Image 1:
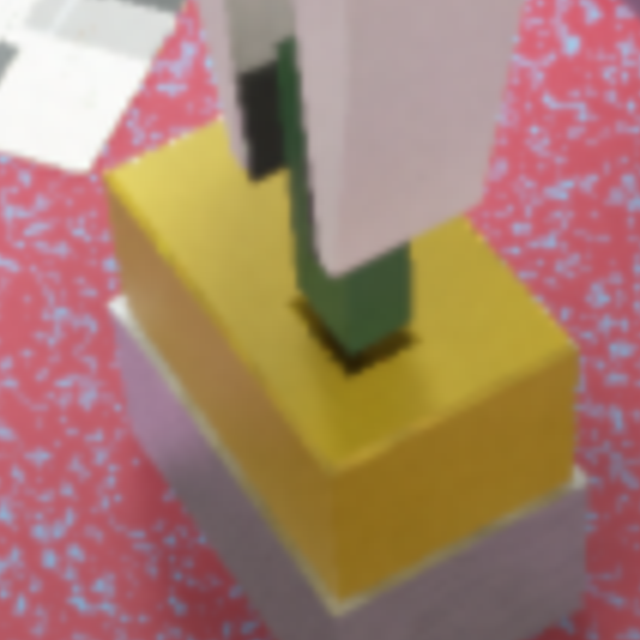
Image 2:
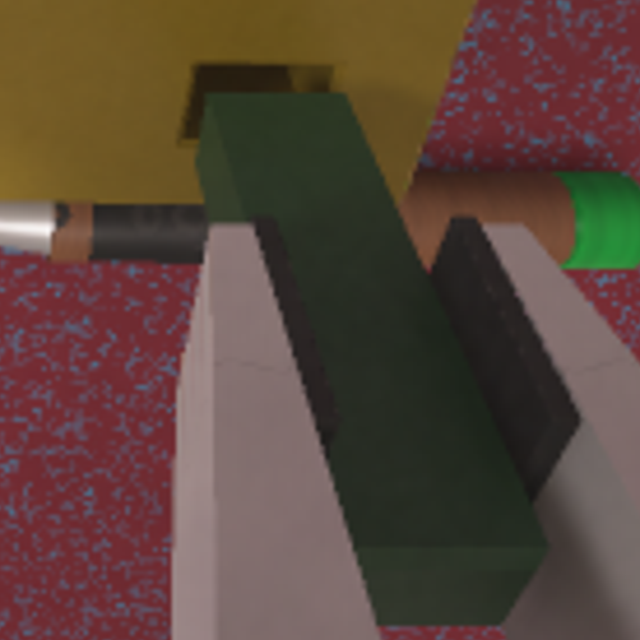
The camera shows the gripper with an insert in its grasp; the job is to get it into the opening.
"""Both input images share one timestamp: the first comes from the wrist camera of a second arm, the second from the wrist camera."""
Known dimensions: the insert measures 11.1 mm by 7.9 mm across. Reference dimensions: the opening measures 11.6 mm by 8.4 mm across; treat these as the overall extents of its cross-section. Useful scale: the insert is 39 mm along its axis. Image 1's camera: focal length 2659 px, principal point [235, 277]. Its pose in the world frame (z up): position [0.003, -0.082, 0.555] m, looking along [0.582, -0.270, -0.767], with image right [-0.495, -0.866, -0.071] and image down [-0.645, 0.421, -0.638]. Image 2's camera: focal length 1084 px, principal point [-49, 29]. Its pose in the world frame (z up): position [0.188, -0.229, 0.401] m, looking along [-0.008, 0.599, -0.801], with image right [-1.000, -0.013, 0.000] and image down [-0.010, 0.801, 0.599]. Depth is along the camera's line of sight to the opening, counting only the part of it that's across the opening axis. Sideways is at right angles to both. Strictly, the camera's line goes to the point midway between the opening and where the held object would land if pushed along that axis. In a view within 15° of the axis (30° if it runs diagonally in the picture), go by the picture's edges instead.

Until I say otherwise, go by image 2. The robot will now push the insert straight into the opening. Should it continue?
Yes. It's lined up and straight, so slide it straight in.
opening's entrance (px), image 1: [353, 322]
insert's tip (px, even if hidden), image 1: [354, 308]
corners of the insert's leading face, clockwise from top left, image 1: [306, 292], [356, 267], [403, 324], [353, 350]
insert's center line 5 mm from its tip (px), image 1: [353, 278]
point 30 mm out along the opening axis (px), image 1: [342, 133]
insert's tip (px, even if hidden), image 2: [265, 122]
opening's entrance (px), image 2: [259, 107]
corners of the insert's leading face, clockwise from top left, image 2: [214, 93], [331, 93], [315, 150], [203, 150]
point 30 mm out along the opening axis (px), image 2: [367, 420]
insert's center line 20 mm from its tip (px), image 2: [333, 317]
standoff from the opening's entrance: 2 mm
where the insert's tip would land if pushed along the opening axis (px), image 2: [259, 105]
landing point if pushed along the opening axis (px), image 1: [355, 321]
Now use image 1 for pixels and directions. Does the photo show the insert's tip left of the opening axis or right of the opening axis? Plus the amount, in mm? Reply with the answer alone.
0 mm
